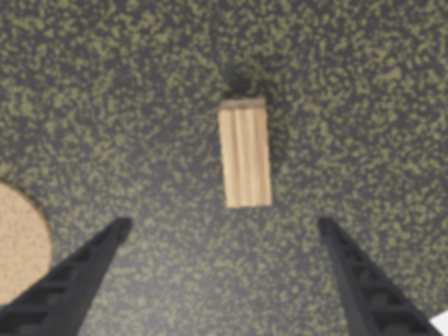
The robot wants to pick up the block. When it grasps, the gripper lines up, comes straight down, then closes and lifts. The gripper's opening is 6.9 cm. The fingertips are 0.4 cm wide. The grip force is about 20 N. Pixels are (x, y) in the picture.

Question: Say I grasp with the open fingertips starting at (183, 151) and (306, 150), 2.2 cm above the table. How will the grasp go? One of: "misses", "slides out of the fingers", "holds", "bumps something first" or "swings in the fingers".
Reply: holds
